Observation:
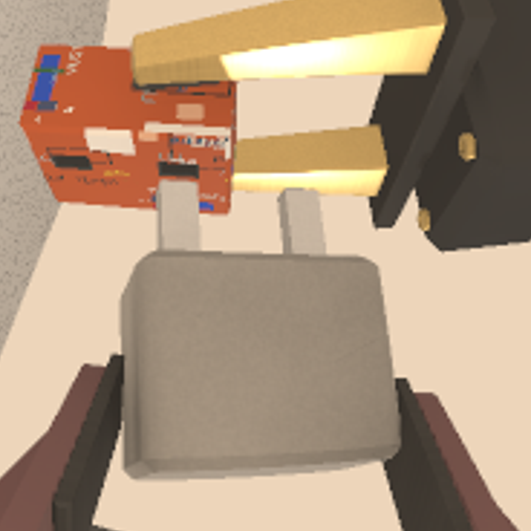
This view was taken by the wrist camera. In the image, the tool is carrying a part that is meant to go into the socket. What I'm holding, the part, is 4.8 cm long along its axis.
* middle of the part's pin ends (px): (238, 188)
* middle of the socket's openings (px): (124, 166)
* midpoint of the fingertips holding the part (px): (256, 406)
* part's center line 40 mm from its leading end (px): (256, 420)
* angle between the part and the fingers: 51.2°
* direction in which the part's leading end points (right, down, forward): [-0.04, -0.89, 0.46]
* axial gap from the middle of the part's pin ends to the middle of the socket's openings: 10 mm
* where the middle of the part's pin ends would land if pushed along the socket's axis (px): (242, 137)
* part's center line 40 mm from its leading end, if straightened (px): (216, 420)
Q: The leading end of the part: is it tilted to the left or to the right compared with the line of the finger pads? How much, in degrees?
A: left, 8.8°
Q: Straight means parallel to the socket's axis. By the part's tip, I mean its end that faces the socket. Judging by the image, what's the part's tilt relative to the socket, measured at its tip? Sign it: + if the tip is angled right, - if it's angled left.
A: -8.9°
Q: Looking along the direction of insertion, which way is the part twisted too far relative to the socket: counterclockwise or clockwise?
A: clockwise
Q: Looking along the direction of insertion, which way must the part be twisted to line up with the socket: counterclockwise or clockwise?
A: counterclockwise
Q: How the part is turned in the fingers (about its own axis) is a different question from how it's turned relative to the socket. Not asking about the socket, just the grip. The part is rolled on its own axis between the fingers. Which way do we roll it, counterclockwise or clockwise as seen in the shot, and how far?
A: Counterclockwise, 13.2°
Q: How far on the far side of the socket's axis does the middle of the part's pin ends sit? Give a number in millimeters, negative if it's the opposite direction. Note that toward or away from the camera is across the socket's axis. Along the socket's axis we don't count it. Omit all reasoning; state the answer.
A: -17
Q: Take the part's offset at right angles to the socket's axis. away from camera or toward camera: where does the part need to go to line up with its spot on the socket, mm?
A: away from camera, 17 mm
